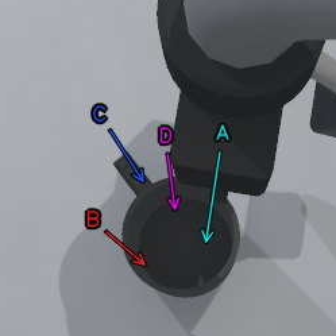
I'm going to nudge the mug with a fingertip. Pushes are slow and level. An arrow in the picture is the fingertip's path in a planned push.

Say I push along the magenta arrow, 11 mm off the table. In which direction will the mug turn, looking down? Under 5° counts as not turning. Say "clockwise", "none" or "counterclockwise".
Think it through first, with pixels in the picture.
The push goes from (167, 153) to (174, 208).
In the picture, it goes mostly down.
The center of mass is at (177, 233). Projected to the push's height, it's at (179, 237).
The push's line passes through the center of mass.
Pushing down, through the center of mass, slides it with almost no turn.
Answer: none
